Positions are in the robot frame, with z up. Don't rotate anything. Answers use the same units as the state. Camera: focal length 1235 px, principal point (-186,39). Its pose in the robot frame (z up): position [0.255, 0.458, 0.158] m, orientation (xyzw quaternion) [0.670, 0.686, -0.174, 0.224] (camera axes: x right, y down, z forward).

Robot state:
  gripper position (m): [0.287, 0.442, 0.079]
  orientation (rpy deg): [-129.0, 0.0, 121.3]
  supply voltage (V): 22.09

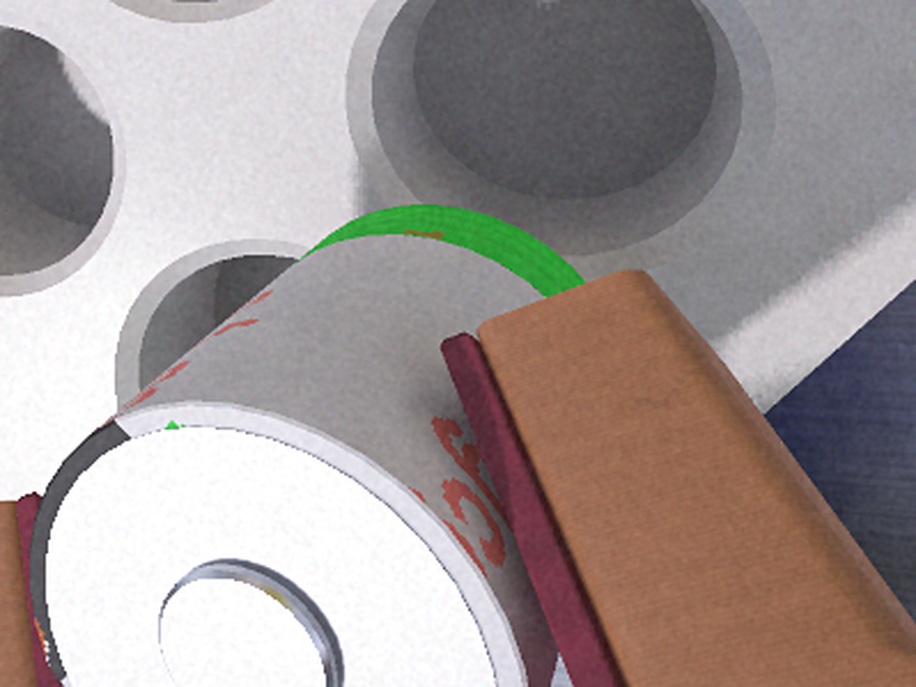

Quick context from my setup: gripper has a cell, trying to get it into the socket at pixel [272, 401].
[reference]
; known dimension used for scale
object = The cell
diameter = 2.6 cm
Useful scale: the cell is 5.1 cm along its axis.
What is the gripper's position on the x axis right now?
0.287 m

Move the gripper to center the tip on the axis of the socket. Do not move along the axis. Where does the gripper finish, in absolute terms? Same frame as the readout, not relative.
[0.298, 0.426, 0.079]
